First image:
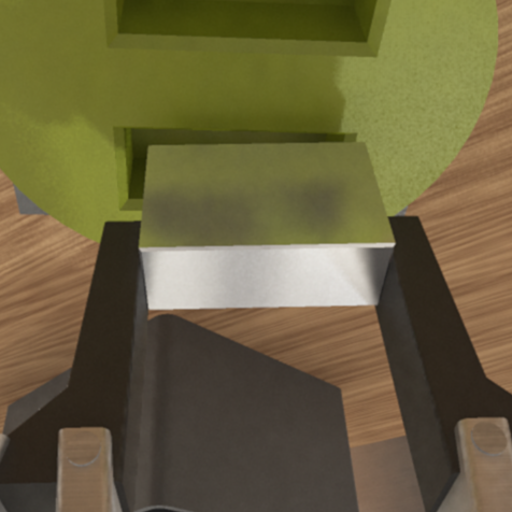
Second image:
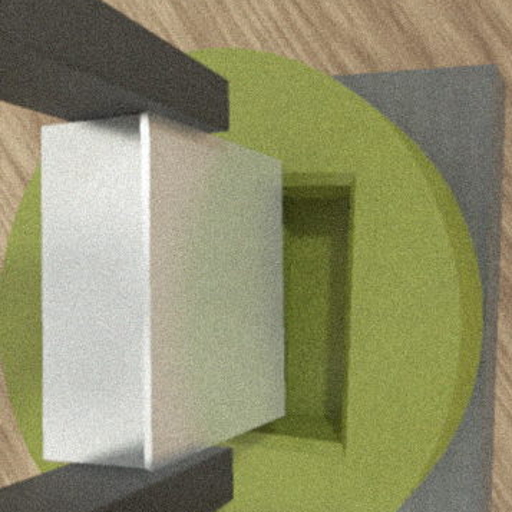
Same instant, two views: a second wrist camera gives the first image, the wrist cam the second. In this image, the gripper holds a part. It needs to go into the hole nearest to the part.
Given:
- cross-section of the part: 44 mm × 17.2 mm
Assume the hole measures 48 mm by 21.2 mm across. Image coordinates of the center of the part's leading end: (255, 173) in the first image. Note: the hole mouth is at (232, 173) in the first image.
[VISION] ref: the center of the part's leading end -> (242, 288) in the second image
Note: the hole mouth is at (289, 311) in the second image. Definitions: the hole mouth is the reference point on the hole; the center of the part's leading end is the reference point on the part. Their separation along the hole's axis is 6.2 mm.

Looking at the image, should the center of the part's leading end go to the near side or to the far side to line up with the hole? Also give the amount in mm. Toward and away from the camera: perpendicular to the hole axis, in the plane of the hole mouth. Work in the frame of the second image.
5.2 mm to the near side

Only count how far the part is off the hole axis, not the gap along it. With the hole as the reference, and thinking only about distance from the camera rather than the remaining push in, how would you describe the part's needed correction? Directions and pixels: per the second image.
Closer to the camera

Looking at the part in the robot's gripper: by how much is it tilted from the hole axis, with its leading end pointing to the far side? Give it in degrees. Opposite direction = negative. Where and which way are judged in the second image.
-1

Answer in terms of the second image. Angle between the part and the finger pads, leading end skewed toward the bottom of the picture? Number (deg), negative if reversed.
0

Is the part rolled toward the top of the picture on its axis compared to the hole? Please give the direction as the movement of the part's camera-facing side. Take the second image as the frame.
Yes

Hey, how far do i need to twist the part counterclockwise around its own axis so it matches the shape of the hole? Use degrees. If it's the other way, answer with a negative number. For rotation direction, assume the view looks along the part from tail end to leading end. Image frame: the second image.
-3

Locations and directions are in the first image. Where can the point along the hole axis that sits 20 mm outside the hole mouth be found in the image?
(236, 239)

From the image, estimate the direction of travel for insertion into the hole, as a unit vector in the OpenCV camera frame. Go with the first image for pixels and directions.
[-0.03, -0.68, 0.73]

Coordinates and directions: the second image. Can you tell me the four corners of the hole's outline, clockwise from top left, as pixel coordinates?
(245, 184), (345, 182), (335, 446), (235, 433)

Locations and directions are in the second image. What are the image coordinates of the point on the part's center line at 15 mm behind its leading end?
(176, 289)

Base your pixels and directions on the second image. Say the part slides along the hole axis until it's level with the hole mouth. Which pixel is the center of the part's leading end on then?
(263, 287)

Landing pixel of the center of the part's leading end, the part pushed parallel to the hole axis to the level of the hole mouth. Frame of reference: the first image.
(253, 155)

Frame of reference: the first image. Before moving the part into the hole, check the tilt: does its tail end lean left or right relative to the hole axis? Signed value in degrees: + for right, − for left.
0
